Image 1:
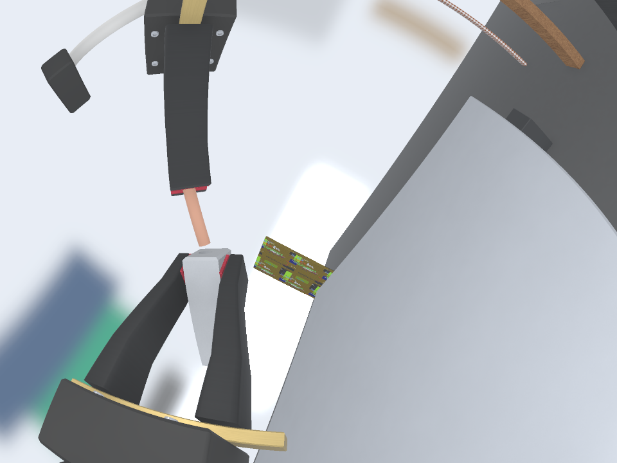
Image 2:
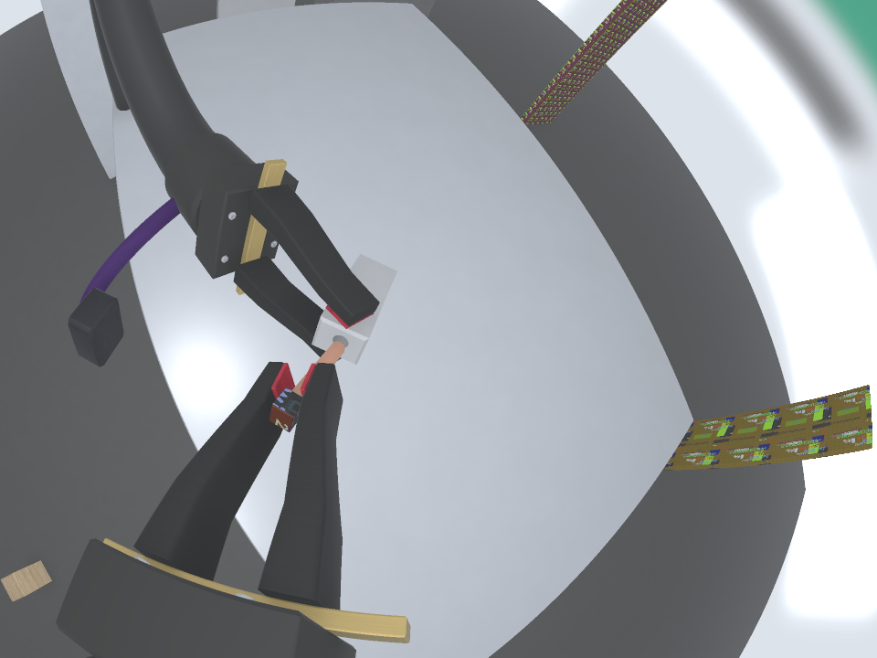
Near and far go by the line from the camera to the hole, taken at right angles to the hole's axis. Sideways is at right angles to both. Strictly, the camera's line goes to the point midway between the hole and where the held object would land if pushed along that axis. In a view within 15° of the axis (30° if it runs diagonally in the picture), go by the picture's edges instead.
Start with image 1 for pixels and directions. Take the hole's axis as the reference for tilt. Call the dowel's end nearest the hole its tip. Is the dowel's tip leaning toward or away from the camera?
It's leaning away from the camera.
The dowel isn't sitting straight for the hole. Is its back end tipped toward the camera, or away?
Toward
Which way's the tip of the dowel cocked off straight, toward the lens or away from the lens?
Away
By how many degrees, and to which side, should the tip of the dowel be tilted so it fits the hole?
13° to the left
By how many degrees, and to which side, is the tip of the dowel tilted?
13° to the right
